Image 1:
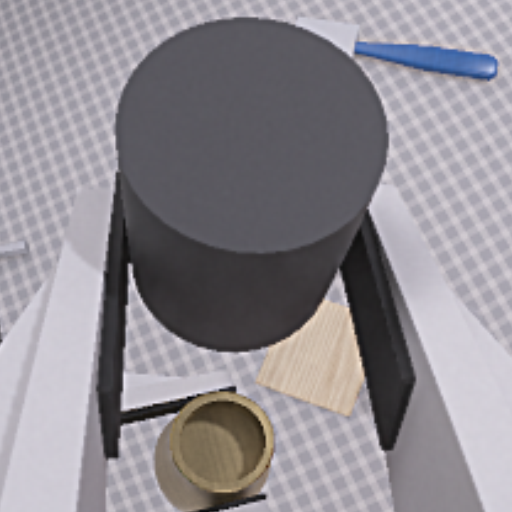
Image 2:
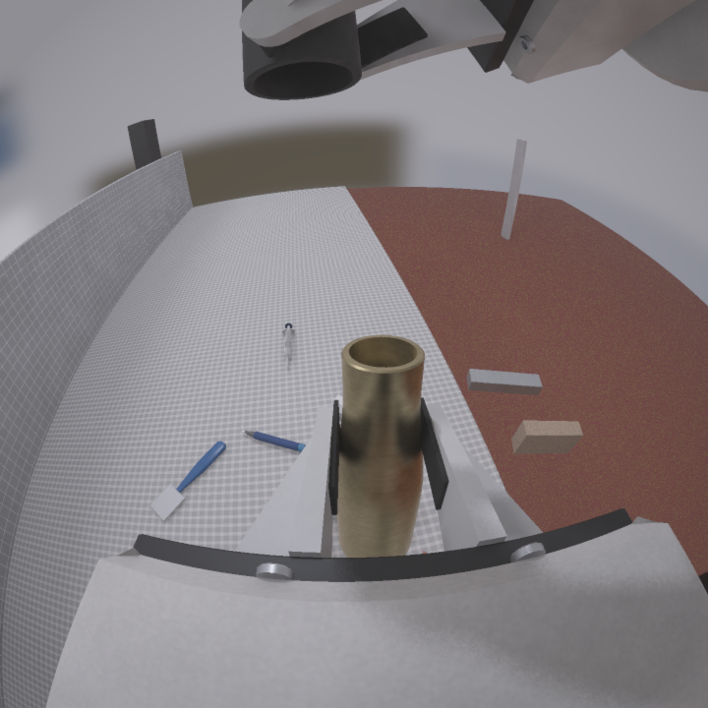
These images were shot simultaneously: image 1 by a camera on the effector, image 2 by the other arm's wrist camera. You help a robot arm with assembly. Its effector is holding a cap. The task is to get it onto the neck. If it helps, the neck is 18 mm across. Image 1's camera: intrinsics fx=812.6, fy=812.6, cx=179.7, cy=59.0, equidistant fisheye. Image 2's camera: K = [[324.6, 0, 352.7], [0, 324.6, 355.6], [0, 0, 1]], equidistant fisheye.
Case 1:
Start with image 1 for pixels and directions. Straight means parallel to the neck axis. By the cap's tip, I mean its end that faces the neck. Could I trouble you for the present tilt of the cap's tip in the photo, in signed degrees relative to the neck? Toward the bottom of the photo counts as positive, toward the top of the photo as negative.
+3°
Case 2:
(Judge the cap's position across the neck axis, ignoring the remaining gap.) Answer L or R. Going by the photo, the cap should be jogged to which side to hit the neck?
R
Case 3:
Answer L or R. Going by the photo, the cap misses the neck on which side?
L
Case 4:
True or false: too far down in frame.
False
